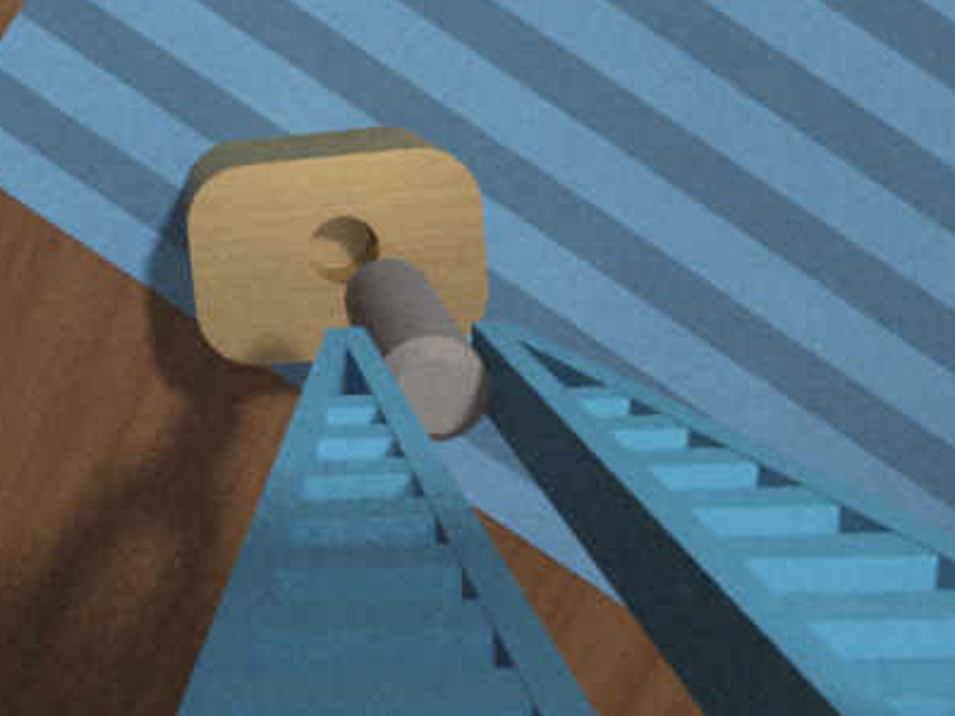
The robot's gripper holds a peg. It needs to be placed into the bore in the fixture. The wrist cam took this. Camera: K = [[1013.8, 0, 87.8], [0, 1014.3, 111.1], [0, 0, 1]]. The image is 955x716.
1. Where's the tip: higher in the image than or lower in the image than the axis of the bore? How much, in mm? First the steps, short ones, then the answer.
Tip at (387, 296), bore at (344, 250)
Gap along the axis ≈ 42.5 mm
Pushed straight in, it lands at (341, 231)
Its miss has a component of 18.7 px up in the image
Scale that way ≈ 4.92 px/mm
Offset = 18.7 / 4.92 = 3.8 mm
So: higher, 3.8 mm
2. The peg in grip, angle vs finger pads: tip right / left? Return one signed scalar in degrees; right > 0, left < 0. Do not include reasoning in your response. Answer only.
4
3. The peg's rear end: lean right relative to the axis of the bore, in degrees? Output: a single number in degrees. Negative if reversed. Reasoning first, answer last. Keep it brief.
Tip at (387, 296)
30 mm back along its center line: (422, 369)
If it were straight, that would be at (438, 368)
The difference has a component of 15.5 px left
At about 7.99 px/mm, that's 15.5 / 7.99 = 1.9 mm
Its rear end leans asin(1.9 / 30) = 4° that way, so its tip points right
So: -4
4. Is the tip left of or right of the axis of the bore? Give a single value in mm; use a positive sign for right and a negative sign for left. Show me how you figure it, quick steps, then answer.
Tip at (387, 296), bore at (344, 250)
Gap along the axis ≈ 42.5 mm
Pushed straight in, it lands at (341, 231)
Its miss has a component of 3.6 px left
Scale that way ≈ 5.11 px/mm
Offset = 3.6 / 5.11 = 0.7 mm
So: -0.7
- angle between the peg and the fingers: 4°
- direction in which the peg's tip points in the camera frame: [0.14, -0.13, 0.98]
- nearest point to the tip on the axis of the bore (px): (391, 320)
